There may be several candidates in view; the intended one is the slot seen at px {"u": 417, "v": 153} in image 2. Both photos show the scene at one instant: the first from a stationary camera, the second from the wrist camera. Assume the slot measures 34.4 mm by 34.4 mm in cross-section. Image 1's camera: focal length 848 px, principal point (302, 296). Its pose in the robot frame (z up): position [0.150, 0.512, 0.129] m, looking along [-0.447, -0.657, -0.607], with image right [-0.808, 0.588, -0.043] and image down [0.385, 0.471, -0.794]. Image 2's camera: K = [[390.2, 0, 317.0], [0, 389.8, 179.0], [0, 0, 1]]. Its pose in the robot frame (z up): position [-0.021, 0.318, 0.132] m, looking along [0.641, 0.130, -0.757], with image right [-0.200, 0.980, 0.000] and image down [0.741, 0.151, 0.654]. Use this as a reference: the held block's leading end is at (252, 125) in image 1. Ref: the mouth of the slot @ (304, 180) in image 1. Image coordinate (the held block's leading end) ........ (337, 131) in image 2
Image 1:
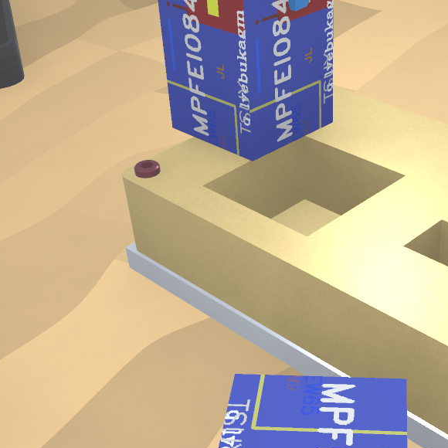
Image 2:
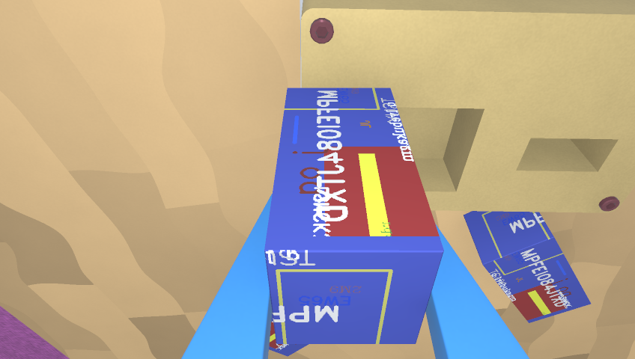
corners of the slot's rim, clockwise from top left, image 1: (202, 185), (301, 134), (405, 175), (307, 236)
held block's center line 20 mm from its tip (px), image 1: (248, 50)
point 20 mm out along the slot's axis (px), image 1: (300, 102)
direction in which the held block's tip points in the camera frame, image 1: [0.02, 0.81, 0.58]
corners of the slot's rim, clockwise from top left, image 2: (371, 106), (484, 108), (456, 191), (361, 190)
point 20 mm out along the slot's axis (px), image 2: (430, 194)
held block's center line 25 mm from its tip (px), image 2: (340, 182)
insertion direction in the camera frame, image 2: [0.00, -0.65, 0.76]
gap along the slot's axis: 2.4 mm
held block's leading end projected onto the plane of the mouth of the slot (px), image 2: (336, 127)
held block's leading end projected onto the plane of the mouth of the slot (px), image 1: (253, 133)
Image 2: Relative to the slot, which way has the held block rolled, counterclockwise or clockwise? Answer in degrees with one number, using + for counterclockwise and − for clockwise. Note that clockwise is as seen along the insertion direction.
1
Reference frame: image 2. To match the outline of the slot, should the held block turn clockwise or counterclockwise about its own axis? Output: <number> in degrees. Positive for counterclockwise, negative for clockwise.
-1
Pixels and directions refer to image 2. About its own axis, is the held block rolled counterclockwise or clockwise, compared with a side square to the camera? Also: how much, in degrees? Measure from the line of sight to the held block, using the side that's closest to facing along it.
clockwise, 5°
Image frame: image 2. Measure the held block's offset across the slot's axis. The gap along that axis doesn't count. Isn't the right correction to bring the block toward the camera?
No
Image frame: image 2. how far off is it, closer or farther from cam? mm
closer, 16.7 mm
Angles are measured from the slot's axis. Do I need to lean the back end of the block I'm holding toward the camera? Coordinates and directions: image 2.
No.
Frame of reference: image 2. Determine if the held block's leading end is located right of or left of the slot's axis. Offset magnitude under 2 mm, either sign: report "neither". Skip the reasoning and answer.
left
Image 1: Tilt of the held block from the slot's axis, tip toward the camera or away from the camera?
toward
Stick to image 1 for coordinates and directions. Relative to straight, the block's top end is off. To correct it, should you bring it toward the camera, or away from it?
toward
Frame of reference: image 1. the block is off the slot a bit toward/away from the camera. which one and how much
away, 26.4 mm
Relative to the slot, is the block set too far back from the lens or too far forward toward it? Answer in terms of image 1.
Too far back from the lens, 26.4 mm.
